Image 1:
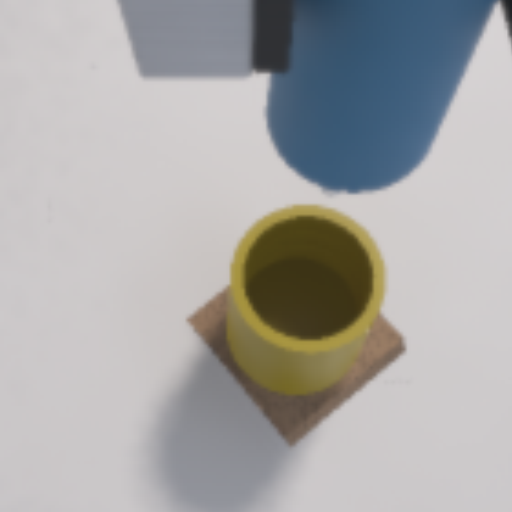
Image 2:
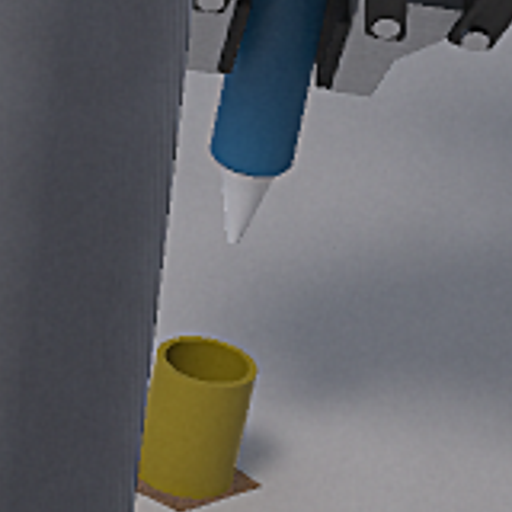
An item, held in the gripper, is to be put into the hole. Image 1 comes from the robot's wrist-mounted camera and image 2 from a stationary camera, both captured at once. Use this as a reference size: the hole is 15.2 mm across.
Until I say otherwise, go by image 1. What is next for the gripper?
It's lined up and straight, so guide it straight in.
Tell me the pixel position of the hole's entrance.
[308, 277]
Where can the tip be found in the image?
[330, 186]
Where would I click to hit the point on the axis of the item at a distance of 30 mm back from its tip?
[373, 34]
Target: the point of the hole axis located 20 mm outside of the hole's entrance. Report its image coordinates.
[324, 215]
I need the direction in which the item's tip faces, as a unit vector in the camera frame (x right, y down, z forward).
[0.04, 0.31, 0.95]
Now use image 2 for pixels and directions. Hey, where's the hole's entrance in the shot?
[207, 361]
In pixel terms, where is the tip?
[233, 241]
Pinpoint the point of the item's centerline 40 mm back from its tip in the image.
[277, 30]
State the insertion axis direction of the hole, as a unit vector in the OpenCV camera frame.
[-0.20, 0.92, 0.34]
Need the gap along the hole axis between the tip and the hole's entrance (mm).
24.4 mm
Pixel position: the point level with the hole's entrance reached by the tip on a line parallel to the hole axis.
[206, 364]
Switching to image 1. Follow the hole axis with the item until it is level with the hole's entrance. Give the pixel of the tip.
[309, 265]
